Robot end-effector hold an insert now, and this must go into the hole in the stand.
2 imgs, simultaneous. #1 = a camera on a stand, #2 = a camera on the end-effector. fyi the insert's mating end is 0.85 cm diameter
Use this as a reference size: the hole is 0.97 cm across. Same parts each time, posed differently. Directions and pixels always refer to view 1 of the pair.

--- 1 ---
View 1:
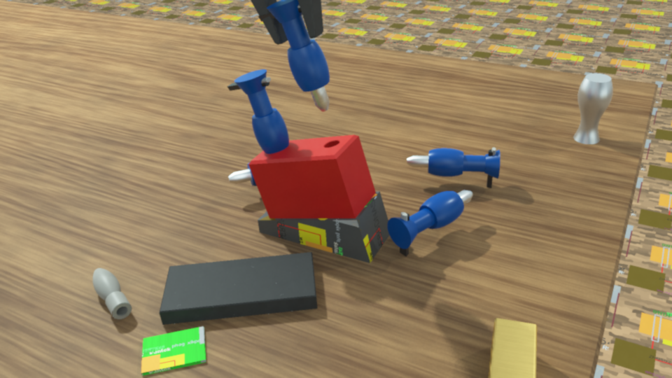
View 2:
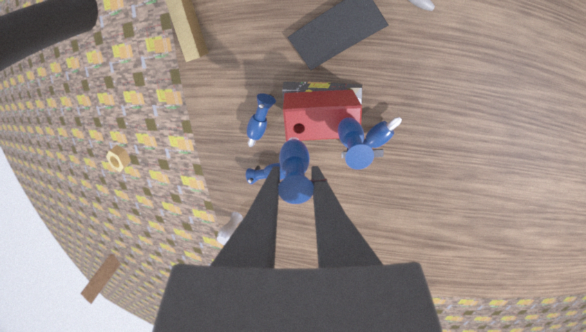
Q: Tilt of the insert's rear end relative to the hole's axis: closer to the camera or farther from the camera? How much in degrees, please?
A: 1° closer
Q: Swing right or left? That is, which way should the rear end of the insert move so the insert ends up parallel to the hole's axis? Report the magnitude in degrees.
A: 2° right
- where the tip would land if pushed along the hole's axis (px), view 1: x=336, y=145

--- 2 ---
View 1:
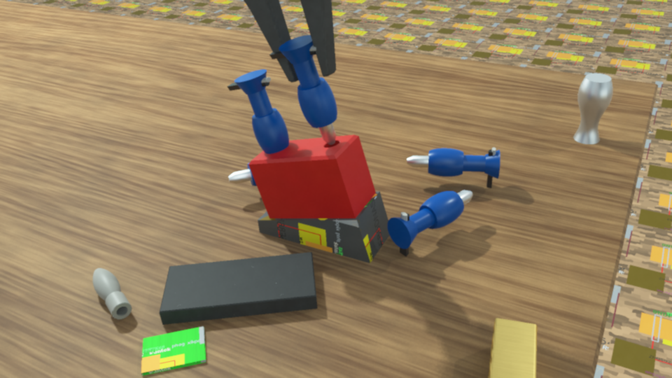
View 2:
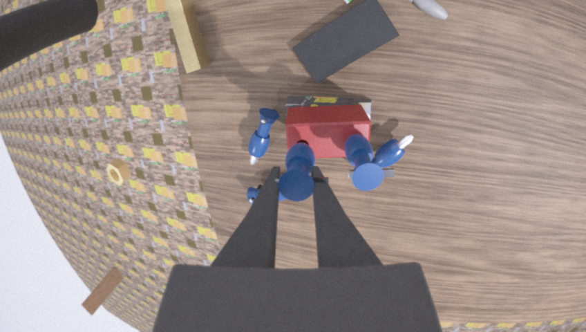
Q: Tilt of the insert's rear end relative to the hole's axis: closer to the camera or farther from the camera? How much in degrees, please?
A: 6° closer
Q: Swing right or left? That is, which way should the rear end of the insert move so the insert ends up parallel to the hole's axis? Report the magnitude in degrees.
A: 1° right
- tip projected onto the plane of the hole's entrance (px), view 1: x=331, y=143

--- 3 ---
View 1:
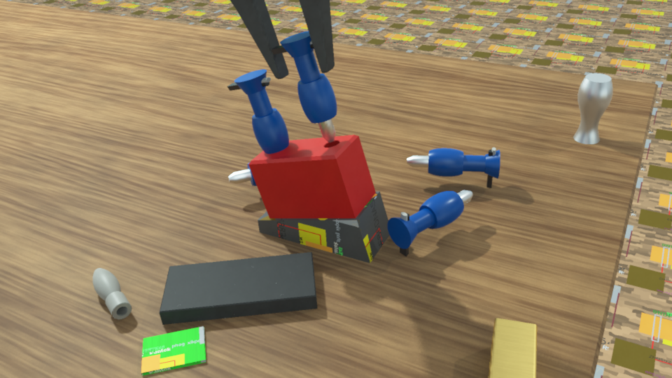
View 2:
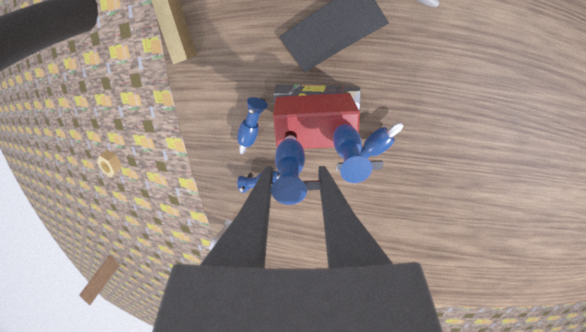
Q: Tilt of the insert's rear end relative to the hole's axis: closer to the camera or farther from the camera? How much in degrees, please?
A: 0°
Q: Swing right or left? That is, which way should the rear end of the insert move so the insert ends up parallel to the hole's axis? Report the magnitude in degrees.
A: 0°
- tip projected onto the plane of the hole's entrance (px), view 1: x=332, y=143

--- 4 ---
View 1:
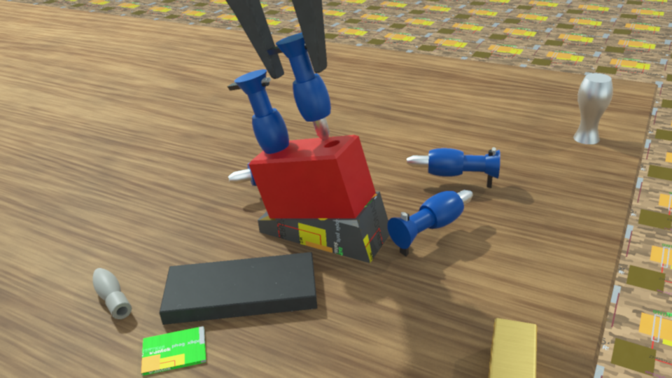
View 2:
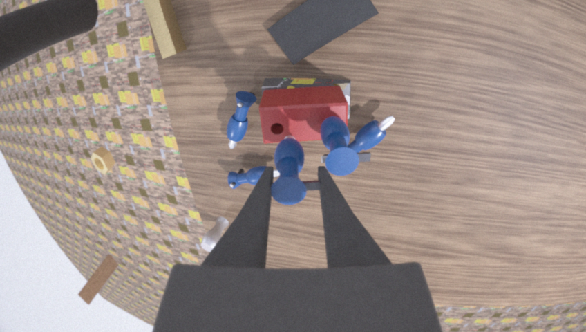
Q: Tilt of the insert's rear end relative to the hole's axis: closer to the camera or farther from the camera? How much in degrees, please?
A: 0°
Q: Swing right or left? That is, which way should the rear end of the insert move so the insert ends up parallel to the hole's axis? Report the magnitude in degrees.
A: 0°
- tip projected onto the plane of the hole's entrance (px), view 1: x=325, y=139
